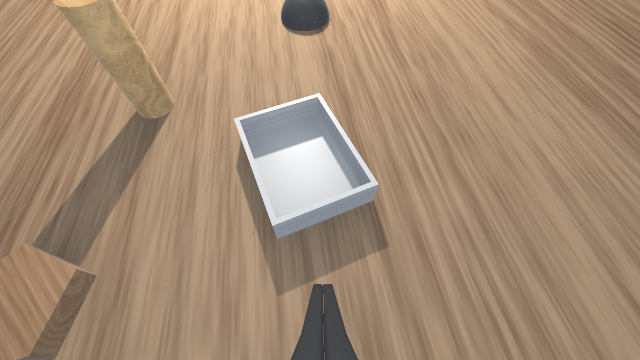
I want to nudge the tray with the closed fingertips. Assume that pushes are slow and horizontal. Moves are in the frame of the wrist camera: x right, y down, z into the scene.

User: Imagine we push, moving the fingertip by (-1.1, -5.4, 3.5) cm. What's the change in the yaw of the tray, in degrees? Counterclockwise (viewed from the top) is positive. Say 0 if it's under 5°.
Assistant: 0
